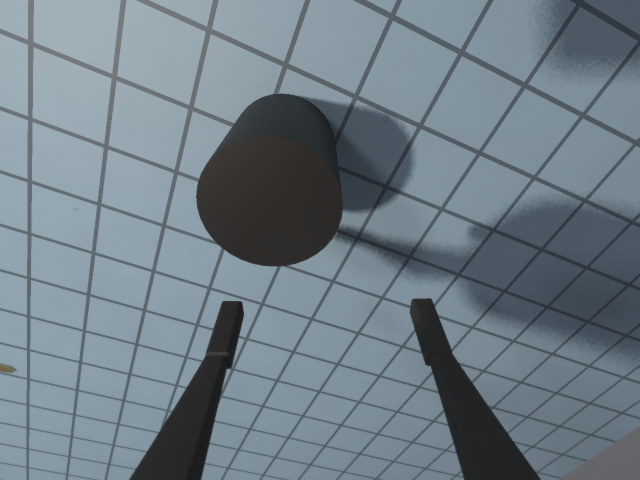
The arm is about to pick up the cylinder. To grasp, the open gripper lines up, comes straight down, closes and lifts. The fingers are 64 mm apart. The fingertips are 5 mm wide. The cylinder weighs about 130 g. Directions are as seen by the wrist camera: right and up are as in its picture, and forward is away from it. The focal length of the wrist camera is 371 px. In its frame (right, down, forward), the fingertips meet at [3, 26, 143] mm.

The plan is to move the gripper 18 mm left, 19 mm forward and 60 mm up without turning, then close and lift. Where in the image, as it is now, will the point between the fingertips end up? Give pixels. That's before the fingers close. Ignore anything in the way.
[284, 161]

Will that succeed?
Yes.

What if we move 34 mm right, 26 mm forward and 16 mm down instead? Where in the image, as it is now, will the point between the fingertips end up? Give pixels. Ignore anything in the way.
[400, 332]

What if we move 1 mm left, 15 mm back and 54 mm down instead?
[325, 470]
